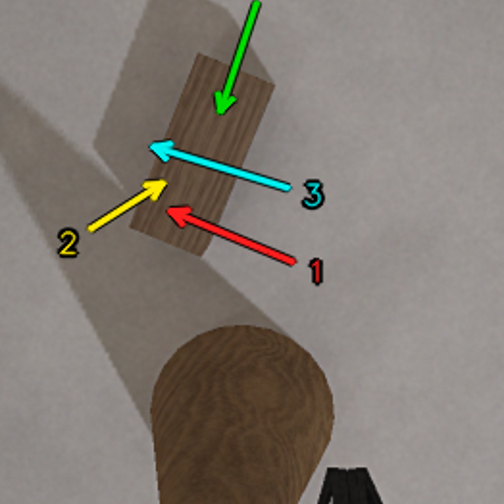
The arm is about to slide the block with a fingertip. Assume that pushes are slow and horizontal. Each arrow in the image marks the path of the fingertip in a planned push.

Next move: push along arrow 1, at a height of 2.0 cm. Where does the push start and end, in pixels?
From (292, 261) to (171, 211)

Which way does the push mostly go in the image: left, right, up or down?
left

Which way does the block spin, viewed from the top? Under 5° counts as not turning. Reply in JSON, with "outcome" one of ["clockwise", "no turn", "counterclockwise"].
{"outcome": "clockwise"}
